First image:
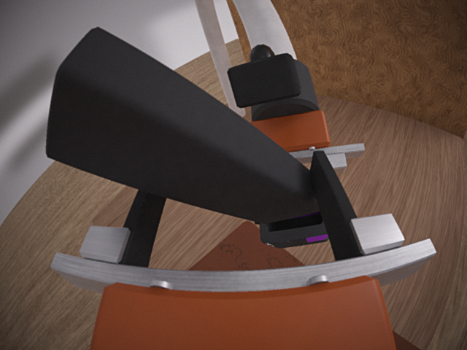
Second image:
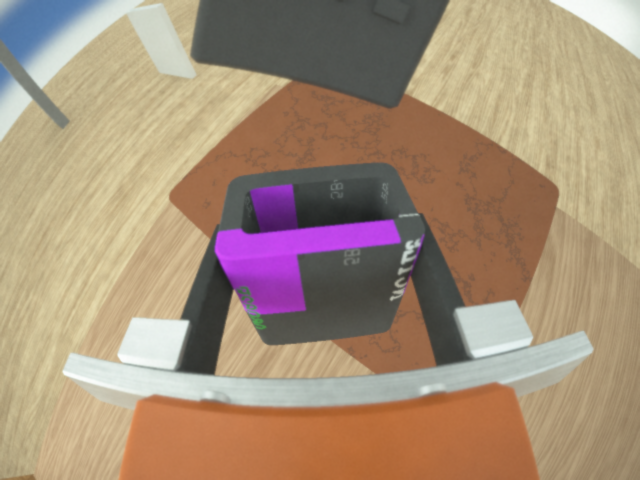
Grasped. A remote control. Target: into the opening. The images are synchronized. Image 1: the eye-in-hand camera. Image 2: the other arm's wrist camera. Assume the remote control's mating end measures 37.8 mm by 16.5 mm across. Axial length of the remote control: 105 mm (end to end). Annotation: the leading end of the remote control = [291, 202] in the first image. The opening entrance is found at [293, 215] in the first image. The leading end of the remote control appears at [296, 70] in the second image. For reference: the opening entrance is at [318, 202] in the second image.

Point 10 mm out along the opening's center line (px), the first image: [291, 212]
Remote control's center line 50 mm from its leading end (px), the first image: [222, 172]
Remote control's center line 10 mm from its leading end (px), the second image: [313, 22]
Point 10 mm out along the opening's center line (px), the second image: [317, 169]
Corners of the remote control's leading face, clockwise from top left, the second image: [193, 62], [213, 46], [373, 85], [392, 110]
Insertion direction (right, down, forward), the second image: [0.04, 0.67, 0.74]
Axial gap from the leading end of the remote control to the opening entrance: 3.31 cm
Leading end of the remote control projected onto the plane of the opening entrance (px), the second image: [308, 202]
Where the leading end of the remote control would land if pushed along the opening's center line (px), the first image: [297, 215]
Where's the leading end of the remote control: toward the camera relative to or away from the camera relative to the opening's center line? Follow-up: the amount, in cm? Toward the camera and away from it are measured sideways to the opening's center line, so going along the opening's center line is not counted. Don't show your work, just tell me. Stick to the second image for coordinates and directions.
Away, 0.04 cm
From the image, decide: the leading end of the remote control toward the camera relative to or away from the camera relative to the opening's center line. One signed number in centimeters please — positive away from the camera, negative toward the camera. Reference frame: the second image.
0.04
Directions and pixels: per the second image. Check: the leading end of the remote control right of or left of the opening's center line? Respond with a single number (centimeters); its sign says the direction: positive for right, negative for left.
-0.26
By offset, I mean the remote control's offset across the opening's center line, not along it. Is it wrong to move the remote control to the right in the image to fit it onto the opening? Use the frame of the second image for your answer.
No
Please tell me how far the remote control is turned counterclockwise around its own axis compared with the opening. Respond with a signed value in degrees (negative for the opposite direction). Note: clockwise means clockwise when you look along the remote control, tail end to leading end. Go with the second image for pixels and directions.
-1
